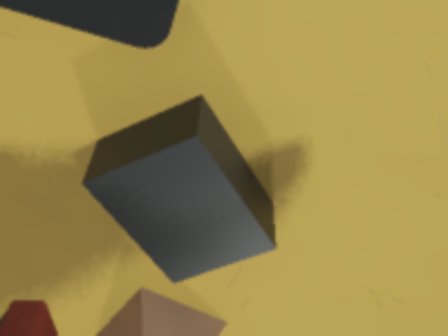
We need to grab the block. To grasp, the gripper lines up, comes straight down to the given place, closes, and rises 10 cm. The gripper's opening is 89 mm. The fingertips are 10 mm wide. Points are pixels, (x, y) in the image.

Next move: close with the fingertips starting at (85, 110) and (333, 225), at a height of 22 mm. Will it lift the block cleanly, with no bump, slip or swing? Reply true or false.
false
